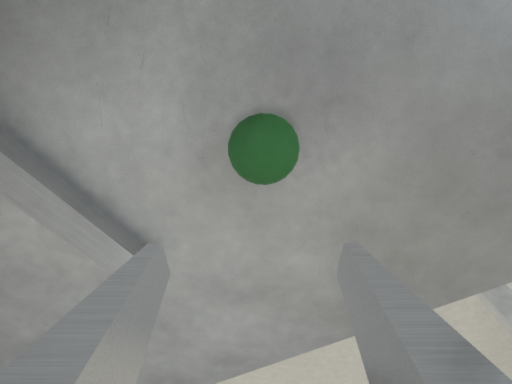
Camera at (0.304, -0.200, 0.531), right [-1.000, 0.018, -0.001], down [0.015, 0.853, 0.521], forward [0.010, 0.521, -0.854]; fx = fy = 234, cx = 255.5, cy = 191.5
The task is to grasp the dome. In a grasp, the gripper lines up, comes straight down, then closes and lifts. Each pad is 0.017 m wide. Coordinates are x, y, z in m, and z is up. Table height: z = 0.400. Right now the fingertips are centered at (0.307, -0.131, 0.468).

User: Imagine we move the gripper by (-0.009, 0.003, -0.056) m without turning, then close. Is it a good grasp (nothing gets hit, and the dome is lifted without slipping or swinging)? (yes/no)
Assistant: no

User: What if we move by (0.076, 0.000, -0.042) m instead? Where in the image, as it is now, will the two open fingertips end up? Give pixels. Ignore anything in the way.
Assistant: (53, 200) and (176, 200)

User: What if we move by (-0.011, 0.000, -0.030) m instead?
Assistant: (207, 212) and (342, 211)

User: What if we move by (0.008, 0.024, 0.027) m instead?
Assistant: (132, 369) and (329, 369)

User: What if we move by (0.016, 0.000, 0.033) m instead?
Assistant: (66, 353) and (317, 352)

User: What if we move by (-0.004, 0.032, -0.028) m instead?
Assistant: (201, 259) and (321, 259)

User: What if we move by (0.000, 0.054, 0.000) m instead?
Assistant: (189, 333) and (321, 333)

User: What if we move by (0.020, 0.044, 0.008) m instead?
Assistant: (138, 340) and (285, 339)

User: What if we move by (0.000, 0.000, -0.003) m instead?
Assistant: (169, 251) and (337, 251)
